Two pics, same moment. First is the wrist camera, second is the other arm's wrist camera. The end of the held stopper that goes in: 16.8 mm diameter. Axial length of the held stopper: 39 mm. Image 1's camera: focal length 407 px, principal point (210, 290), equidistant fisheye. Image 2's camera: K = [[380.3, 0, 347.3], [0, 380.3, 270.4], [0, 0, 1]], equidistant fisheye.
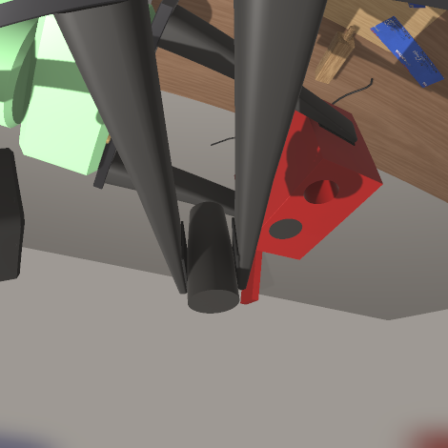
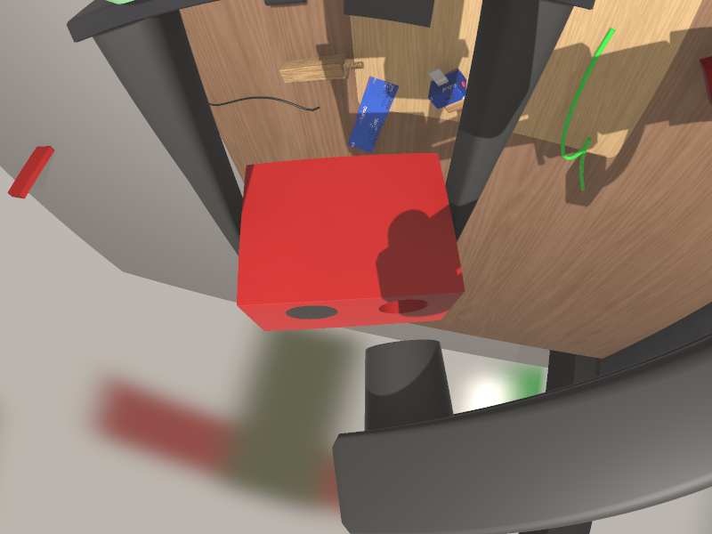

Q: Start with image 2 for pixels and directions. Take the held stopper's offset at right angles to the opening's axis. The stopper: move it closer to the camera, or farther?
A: Farther
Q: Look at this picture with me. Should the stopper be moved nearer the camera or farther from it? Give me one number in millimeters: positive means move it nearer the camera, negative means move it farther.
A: -57 mm
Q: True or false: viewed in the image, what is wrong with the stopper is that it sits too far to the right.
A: False
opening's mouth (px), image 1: (321, 192)
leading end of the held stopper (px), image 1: (207, 213)
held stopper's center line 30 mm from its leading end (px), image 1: (211, 279)
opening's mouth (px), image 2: (403, 306)
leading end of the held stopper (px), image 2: (402, 347)
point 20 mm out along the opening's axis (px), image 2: (409, 364)
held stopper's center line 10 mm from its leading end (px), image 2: (407, 401)
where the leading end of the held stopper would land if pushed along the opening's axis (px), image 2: (390, 233)
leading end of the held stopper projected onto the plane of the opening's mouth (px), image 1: (204, 171)
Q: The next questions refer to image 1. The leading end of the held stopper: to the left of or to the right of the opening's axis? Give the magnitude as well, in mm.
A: left, 50 mm
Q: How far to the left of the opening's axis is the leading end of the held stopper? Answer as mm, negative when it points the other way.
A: 50
